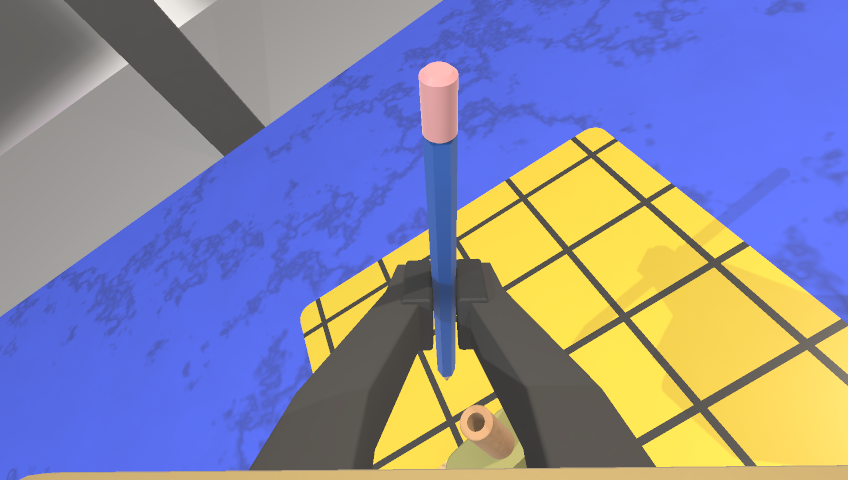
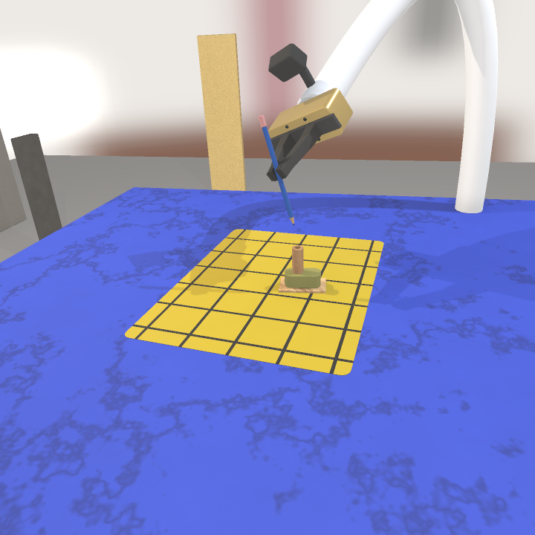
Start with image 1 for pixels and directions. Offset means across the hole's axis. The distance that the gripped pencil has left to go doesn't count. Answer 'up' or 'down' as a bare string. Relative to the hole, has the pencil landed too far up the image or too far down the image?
up

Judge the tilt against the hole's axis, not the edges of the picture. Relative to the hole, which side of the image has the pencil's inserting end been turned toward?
Left

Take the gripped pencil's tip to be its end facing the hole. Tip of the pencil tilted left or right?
Left

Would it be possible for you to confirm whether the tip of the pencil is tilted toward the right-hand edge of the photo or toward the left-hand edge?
It is tilted toward the left-hand edge.
